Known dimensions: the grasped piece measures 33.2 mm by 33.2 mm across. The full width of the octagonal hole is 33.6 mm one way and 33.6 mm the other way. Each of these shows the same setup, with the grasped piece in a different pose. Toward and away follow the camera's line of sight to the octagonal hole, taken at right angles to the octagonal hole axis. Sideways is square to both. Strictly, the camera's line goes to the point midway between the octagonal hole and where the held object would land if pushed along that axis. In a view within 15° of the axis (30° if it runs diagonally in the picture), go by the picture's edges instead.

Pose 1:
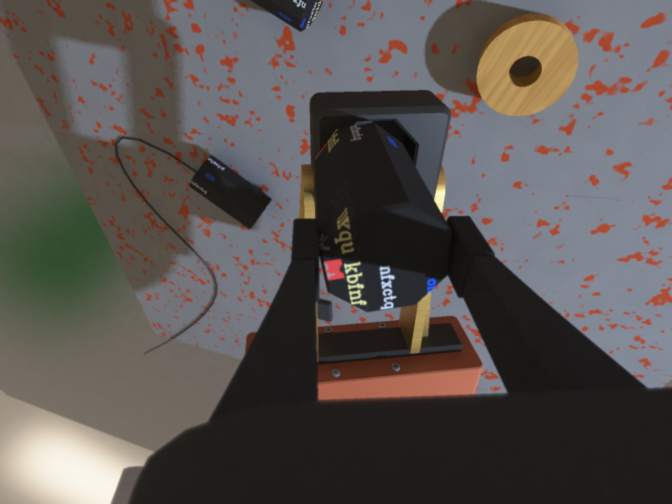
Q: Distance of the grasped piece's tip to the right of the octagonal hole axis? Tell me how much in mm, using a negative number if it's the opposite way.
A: -4.9
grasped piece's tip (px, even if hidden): (360, 167)
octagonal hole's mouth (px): (372, 163)
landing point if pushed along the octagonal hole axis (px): (359, 164)
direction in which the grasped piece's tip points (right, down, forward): [-0.05, -0.57, 0.82]
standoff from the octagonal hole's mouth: 2.3 mm

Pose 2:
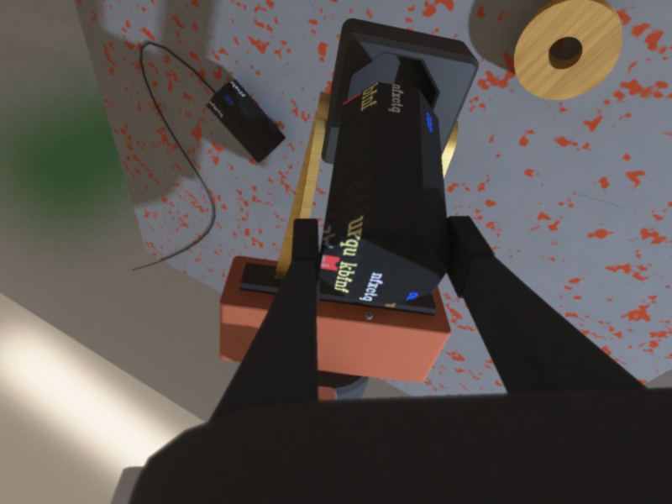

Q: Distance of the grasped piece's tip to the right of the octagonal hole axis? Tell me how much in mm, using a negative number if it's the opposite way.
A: -3.0
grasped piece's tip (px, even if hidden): (386, 126)
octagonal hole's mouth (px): (390, 102)
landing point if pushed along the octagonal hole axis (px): (382, 103)
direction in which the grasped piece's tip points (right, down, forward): [0.11, -0.80, 0.59]
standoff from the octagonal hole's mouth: 19.6 mm
